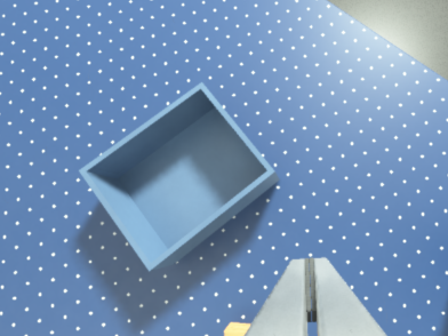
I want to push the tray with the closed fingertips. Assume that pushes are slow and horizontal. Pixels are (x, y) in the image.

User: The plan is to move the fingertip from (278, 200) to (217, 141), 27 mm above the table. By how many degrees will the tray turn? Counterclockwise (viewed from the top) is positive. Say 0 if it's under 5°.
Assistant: 30
